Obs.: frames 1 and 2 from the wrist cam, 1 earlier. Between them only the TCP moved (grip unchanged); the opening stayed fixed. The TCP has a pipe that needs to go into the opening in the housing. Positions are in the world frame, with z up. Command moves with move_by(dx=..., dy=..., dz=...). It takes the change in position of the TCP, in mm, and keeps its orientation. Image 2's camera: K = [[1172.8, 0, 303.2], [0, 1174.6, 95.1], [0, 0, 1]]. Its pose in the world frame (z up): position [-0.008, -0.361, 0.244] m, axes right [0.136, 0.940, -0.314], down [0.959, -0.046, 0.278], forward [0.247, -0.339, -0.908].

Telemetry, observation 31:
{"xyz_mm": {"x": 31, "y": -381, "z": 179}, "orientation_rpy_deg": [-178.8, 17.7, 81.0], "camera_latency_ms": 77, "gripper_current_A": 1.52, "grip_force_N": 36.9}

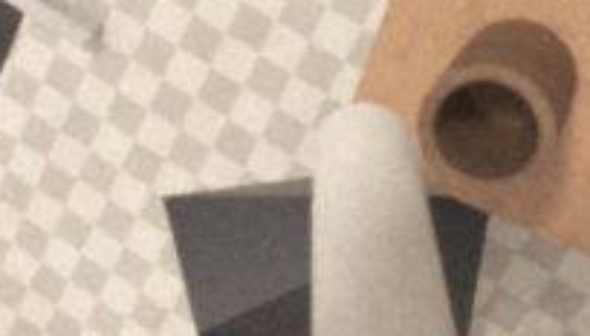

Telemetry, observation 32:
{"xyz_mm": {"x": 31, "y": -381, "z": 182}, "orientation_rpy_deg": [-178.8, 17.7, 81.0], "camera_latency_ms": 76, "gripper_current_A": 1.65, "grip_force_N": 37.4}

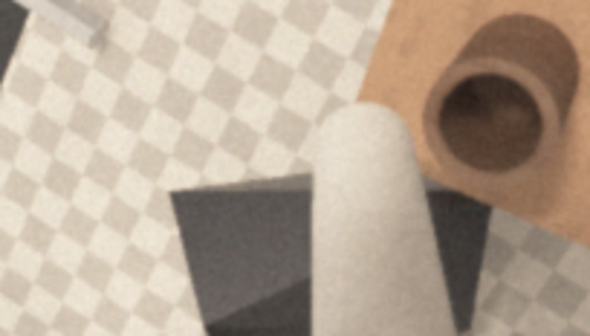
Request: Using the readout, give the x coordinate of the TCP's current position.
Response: 31 mm

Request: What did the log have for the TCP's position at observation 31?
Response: {"x": 31, "y": -381, "z": 179}
